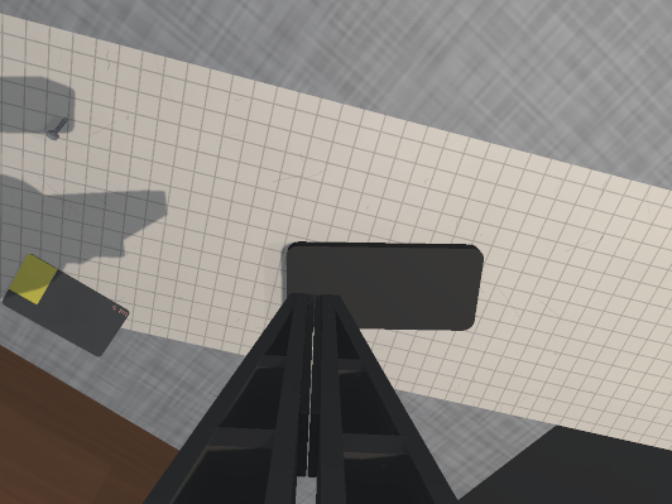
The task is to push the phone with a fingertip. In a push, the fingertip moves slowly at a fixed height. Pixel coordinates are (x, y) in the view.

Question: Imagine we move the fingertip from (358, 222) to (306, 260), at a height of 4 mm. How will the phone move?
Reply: It slides, and turns counterclockwise by about 15° (seen from above).
